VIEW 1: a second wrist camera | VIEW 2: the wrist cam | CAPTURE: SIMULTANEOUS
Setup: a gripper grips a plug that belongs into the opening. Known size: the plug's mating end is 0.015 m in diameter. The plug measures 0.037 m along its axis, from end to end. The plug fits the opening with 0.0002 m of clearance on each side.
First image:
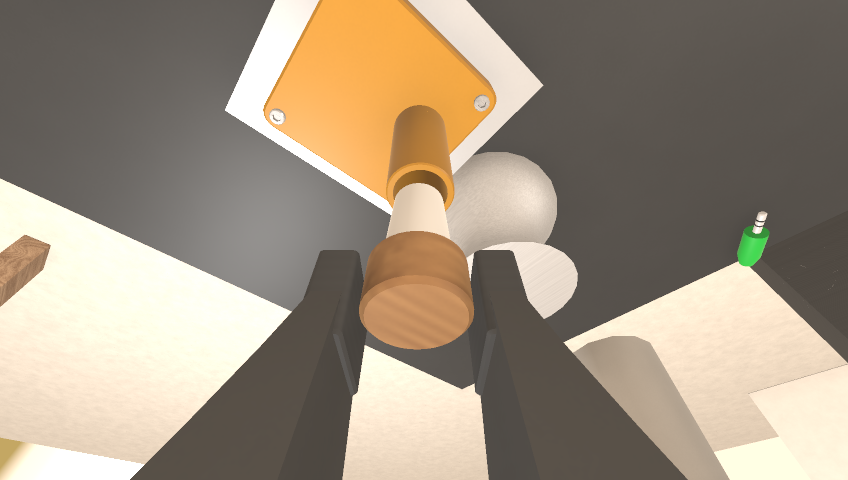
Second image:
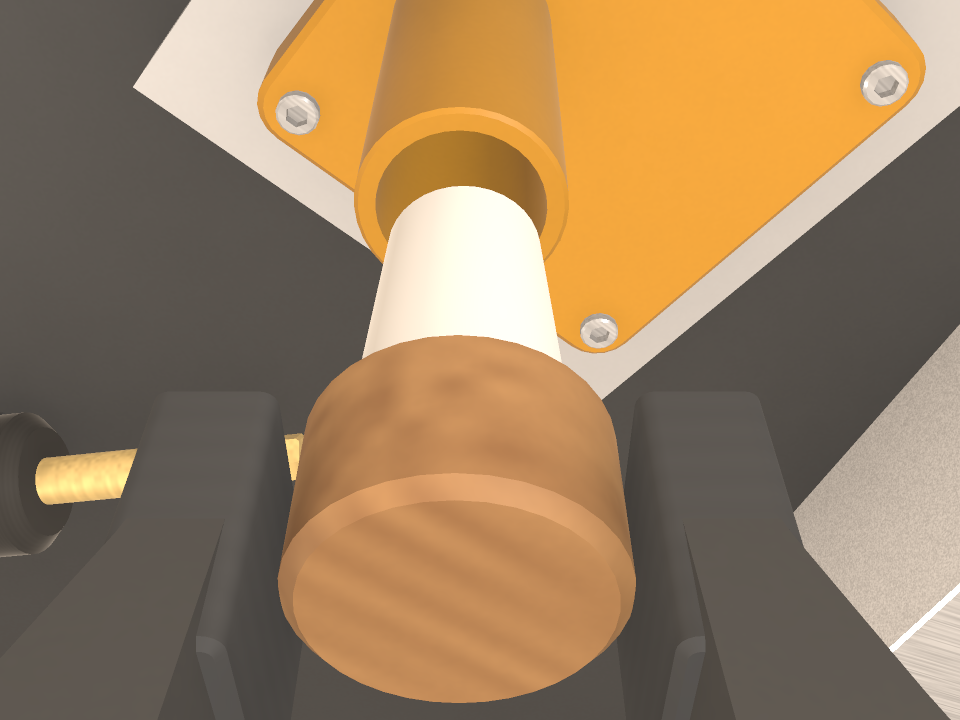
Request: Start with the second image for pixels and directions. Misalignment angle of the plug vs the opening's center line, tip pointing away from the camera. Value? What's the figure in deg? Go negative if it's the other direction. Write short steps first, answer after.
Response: If it were straight, the plug would be seen about 33° from end-on
It's seen about 34° from end-on
Its rear end leans 34 - 33 = 1° away from the camera, so its tip points towards the camera
=> -1

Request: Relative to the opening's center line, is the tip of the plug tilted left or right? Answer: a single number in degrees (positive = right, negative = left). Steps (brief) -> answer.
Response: Tip at (464, 252)
30 mm back along its center line: (458, 519)
If it were straight, that would be at (451, 511)
The difference has a component of 7.5 px right
At about 15.86 px/mm, that's 7.5 / 15.86 = 0.5 mm
Its rear end leans asin(0.5 / 30) = 1° that way, so its tip points left
=> -1

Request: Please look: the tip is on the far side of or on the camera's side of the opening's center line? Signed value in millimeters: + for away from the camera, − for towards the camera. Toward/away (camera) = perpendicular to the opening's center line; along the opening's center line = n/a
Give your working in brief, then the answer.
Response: The second image: tip at (464, 252), opening at (461, 209)
The first image: tip at (418, 204), opening at (420, 194)
Let g be the gap along the axis, d the offset away from the second image's camera, and s the offset to the right in the second image
s ≈ 0.5 mm
In the second image it looks 3.6 mm out along the axis: 0.51 g + 0.86 d = 3.6
In the first image it looks 2.7 mm out along the axis: 0.55 g - 0.83 d - 0.05 s = 2.7
Solving: g = 5.9 mm, d = 0.7 mm
=> 0.7
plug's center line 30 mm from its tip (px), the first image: (417, 290)
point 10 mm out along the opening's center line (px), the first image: (420, 216)
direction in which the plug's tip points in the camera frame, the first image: [0.00, -0.64, 0.77]
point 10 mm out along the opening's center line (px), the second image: (457, 271)
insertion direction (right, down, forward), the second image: [0.01, -0.62, 0.78]
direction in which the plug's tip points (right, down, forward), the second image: [0.00, -0.64, 0.77]
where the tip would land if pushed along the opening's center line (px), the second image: (465, 216)
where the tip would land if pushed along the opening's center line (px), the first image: (418, 192)

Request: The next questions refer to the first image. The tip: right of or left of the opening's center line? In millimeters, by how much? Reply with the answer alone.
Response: left, 0.4 mm
